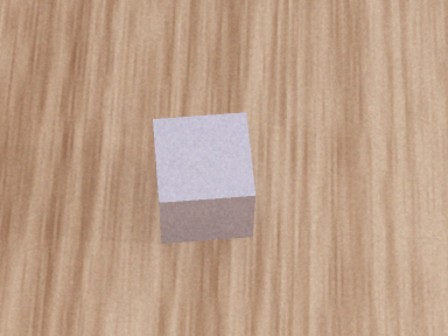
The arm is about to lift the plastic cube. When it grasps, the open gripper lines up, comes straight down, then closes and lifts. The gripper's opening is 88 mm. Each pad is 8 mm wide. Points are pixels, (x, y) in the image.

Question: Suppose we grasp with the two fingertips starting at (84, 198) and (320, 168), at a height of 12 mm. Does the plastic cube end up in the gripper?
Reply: Yes
